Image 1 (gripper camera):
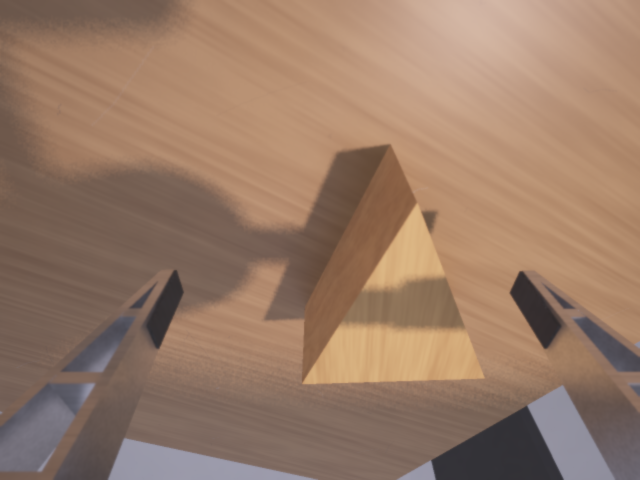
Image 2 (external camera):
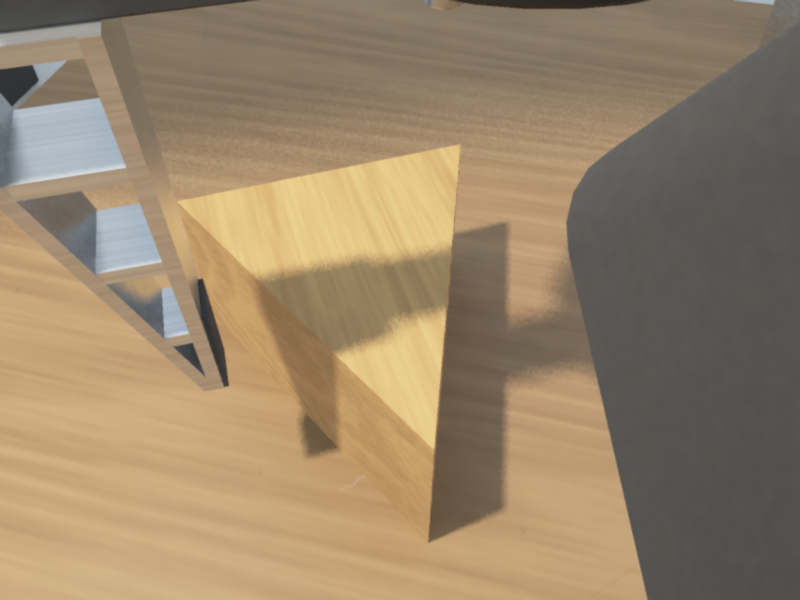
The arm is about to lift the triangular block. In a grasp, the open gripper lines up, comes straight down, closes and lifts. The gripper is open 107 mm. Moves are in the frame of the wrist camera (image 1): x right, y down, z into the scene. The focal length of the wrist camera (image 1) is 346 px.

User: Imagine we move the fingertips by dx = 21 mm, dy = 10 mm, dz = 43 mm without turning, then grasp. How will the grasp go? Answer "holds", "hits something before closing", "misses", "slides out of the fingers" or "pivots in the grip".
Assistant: holds

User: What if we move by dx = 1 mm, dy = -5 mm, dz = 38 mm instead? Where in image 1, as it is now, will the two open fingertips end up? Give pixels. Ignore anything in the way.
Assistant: (218, 259) and (466, 260)

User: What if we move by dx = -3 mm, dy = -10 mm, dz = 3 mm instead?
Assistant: (174, 250) and (499, 251)

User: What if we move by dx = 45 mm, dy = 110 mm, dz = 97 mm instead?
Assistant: (321, 445) and (498, 445)

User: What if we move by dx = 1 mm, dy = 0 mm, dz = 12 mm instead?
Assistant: (198, 277) and (498, 277)

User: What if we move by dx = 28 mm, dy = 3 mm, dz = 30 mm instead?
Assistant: (279, 280) and (541, 281)

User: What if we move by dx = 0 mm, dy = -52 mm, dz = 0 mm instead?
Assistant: (180, 117) and (513, 119)
